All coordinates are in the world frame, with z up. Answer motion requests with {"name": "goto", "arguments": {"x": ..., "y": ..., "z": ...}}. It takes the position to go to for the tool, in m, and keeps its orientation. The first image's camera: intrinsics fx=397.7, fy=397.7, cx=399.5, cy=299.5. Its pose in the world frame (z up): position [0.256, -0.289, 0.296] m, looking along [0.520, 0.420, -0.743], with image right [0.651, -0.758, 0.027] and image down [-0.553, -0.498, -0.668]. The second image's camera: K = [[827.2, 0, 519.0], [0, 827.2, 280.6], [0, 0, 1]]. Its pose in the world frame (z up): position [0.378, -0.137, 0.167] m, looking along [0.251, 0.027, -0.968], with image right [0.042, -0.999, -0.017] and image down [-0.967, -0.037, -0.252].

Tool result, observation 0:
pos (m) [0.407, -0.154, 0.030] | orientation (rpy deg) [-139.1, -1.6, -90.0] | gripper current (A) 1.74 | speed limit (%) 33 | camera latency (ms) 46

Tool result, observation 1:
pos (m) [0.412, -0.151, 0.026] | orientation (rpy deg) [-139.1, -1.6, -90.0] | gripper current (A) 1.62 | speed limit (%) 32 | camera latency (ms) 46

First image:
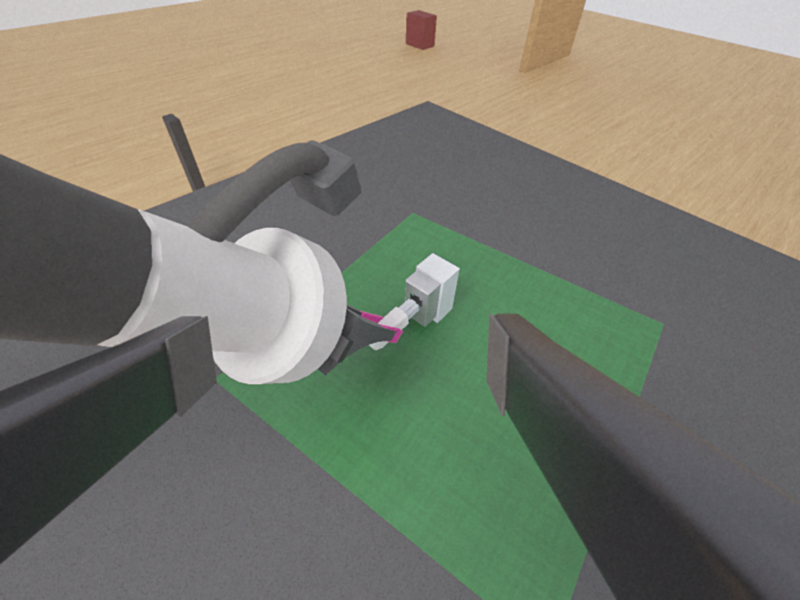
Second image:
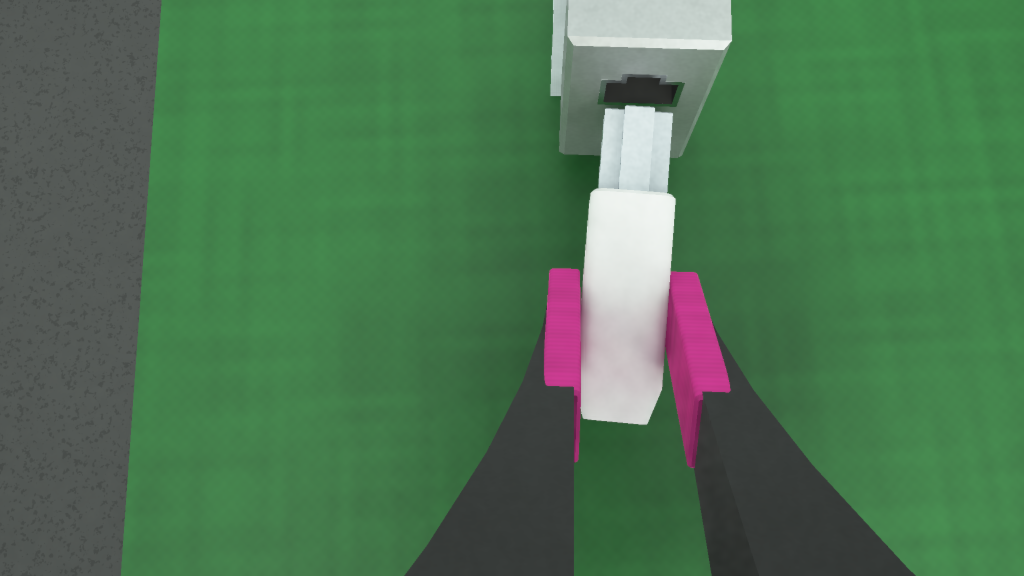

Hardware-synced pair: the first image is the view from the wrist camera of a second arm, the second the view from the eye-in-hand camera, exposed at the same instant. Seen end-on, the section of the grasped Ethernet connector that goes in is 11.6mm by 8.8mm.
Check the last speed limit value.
32%
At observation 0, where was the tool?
[0.407, -0.154, 0.030]
